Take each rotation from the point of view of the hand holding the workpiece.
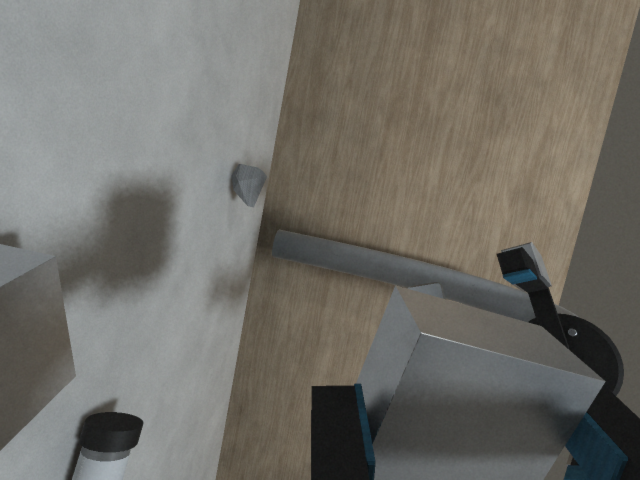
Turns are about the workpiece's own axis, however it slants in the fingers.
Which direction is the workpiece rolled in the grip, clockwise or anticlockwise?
Clockwise

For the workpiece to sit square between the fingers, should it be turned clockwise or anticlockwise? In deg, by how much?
Anticlockwise, 17°

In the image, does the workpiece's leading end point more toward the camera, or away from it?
Away
